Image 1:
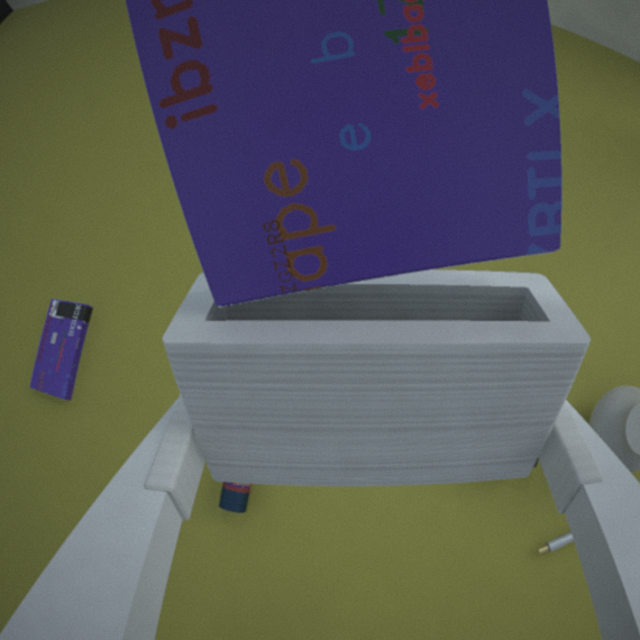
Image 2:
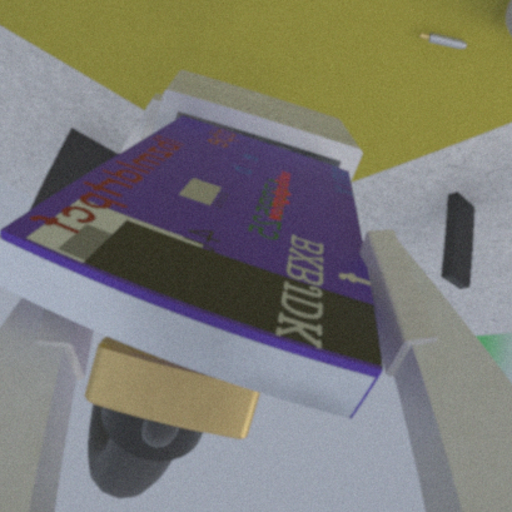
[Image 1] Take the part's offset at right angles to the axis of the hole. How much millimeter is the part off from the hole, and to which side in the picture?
1.0 mm to the right

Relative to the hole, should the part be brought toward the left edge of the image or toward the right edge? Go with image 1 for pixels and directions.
It should be brought toward the left edge.

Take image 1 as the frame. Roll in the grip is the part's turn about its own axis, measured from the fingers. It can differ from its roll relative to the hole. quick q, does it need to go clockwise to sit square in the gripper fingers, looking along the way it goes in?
no

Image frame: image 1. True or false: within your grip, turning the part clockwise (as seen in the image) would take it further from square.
True

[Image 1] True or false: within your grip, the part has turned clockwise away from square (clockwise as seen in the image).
True

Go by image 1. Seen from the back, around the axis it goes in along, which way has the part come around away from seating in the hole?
Counterclockwise

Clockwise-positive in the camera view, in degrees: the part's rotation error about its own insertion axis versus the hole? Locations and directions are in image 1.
-2°

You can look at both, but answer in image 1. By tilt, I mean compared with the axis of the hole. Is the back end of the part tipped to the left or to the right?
left

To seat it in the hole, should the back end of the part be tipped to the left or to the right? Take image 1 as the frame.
right

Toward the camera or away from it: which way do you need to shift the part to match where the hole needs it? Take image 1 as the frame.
Toward

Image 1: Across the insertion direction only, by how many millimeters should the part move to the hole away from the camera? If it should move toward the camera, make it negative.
-1.3 mm

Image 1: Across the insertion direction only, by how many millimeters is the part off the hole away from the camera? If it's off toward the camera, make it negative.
+1.3 mm

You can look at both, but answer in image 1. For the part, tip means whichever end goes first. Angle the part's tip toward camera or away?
away
